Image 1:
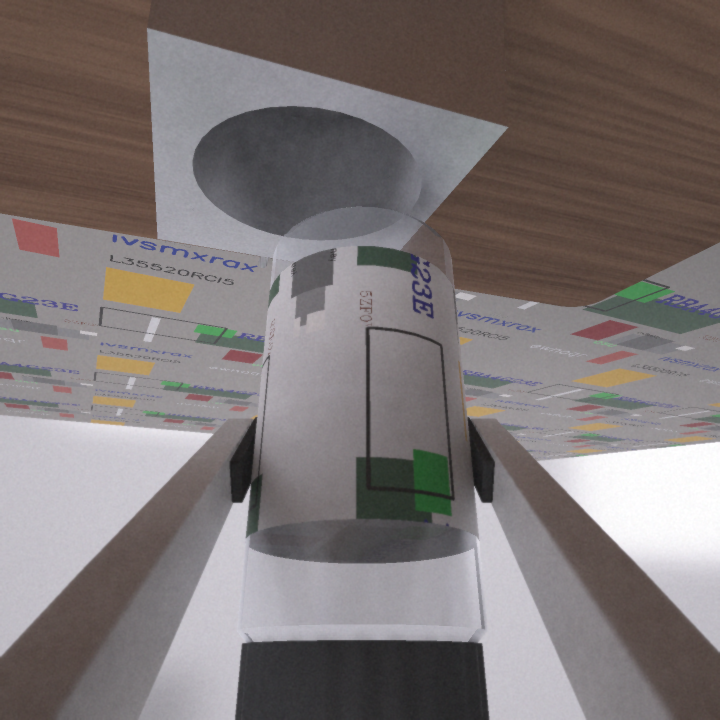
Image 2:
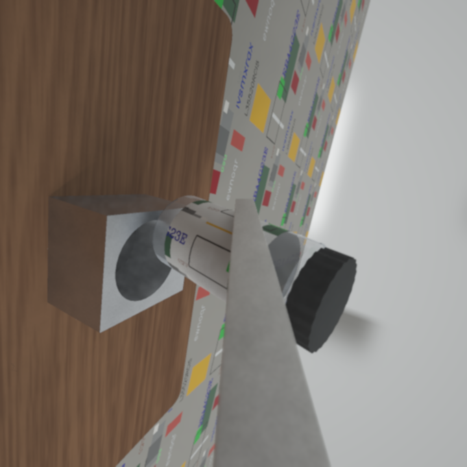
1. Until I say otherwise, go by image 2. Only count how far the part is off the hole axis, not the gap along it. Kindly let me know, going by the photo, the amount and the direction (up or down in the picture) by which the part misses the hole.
Up, 23.5 mm
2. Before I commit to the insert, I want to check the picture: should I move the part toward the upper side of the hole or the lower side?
Move it toward the lower side in the picture.
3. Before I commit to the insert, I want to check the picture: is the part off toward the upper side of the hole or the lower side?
It's off toward the upper side in the picture.
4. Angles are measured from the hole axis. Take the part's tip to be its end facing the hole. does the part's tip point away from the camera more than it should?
yes
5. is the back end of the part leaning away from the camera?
no
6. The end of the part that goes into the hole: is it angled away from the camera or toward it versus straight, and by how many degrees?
Away from the camera, 11°
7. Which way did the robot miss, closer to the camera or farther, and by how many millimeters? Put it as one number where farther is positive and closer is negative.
+8.9 mm
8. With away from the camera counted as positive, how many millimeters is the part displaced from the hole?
8.9 mm
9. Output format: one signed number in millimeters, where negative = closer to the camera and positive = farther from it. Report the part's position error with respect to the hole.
8.9
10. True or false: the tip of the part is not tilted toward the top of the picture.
False
